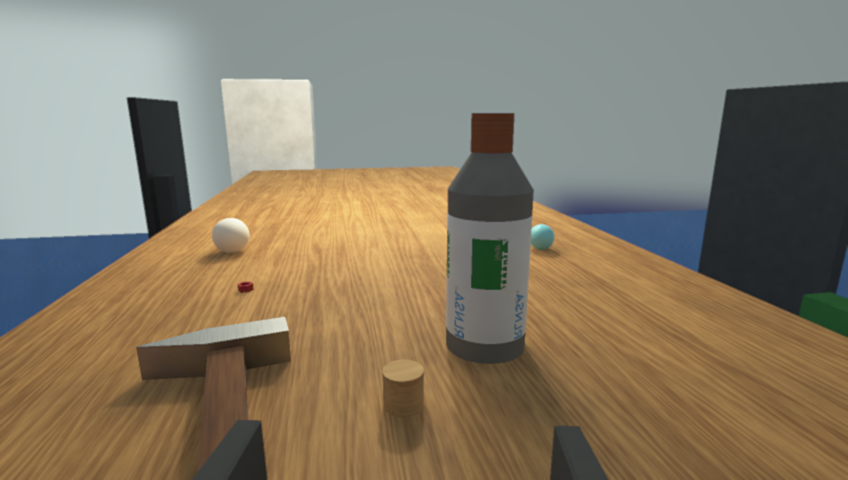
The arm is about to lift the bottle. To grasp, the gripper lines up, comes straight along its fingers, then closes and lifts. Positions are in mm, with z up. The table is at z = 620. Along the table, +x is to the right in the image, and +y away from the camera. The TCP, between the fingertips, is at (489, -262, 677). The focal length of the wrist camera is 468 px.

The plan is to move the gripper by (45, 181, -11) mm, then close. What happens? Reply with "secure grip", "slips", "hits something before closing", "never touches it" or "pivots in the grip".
secure grip

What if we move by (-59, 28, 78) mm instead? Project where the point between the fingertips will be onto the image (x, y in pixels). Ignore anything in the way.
(236, 202)

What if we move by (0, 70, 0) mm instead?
(412, 349)
